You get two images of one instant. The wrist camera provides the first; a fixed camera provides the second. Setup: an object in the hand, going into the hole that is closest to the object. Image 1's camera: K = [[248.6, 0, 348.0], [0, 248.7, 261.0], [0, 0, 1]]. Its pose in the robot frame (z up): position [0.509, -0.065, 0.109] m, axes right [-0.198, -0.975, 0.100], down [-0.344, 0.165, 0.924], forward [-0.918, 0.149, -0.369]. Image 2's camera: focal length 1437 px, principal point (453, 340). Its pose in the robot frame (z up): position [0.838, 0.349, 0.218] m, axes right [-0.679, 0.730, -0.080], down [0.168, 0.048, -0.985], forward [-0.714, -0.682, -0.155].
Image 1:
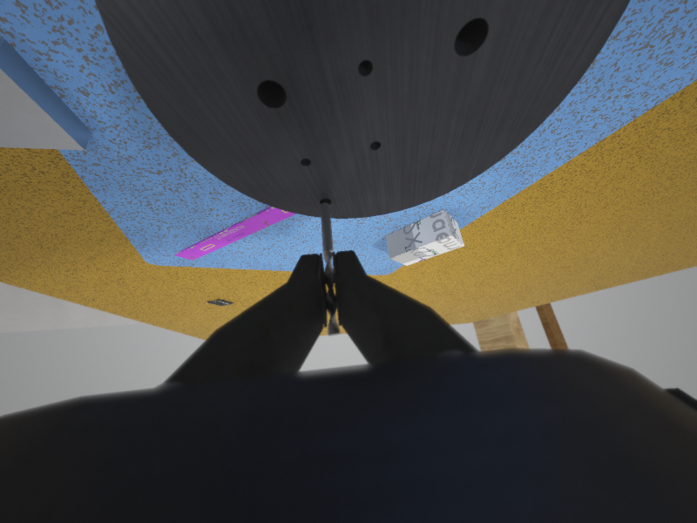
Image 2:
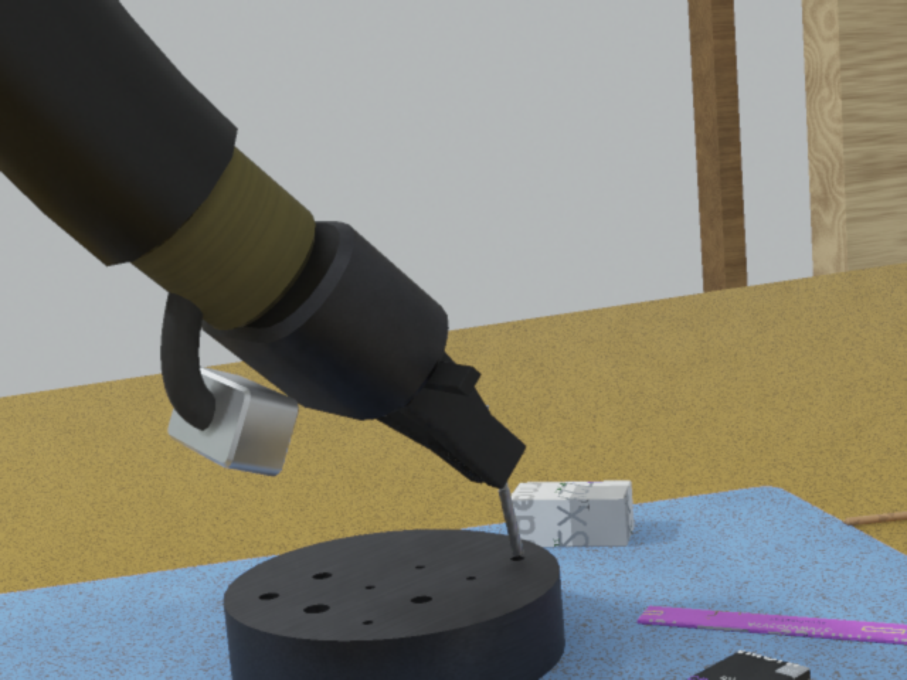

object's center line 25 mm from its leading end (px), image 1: (327, 244)
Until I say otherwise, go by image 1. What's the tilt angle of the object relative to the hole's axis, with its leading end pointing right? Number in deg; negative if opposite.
+0.3
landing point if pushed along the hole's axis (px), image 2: (518, 558)
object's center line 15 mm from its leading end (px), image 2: (511, 521)
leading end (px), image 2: (518, 554)
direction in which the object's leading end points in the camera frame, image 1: [-0.10, -0.85, 0.52]
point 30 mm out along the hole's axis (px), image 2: (512, 489)
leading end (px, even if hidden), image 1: (324, 205)
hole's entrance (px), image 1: (325, 202)
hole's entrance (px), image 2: (517, 558)
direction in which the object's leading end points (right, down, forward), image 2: [0.22, 0.94, 0.25]
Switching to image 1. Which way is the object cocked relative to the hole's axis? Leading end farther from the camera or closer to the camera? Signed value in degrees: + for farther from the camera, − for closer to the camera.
+9.7
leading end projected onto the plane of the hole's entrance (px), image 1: (324, 202)
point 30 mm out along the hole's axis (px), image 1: (329, 254)
